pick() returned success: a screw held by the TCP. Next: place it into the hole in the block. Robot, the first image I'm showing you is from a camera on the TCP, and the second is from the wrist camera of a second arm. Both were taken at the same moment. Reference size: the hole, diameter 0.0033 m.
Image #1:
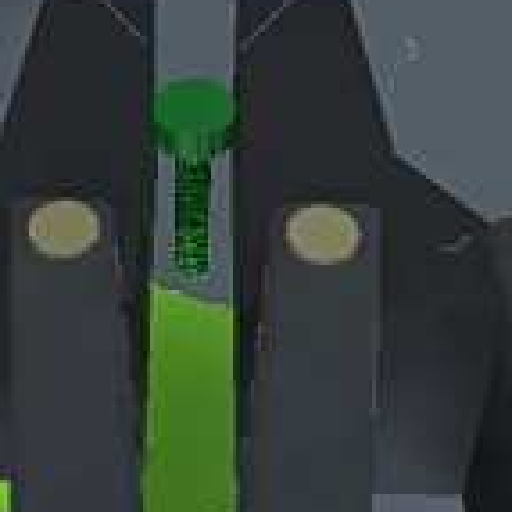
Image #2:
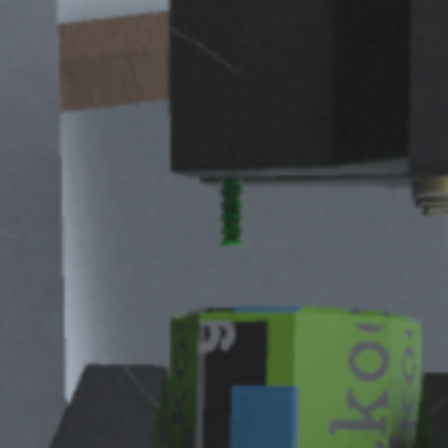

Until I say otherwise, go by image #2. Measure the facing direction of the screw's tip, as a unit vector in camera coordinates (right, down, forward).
[0.00, 0.99, 0.12]
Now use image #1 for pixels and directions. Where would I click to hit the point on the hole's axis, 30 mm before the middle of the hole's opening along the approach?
(184, 216)
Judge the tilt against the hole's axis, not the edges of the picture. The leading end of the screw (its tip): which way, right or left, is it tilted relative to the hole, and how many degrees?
Right, 8°
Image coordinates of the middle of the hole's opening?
(136, 447)
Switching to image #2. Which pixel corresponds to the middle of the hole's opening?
(340, 317)
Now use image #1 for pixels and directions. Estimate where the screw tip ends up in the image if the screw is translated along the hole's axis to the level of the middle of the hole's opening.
(178, 328)
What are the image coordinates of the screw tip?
(192, 268)
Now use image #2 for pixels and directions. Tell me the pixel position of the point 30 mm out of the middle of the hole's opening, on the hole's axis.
(346, 52)
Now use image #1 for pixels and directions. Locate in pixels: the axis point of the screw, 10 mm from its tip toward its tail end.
(193, 191)
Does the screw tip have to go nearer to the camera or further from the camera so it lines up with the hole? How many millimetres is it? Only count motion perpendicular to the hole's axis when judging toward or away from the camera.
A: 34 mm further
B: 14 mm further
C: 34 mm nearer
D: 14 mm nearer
D
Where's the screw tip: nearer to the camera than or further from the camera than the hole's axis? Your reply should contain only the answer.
further
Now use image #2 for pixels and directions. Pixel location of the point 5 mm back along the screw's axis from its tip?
(231, 202)
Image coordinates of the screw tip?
(231, 245)
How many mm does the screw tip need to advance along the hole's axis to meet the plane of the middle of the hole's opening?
9 mm
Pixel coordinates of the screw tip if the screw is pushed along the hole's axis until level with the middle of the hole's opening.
(229, 318)
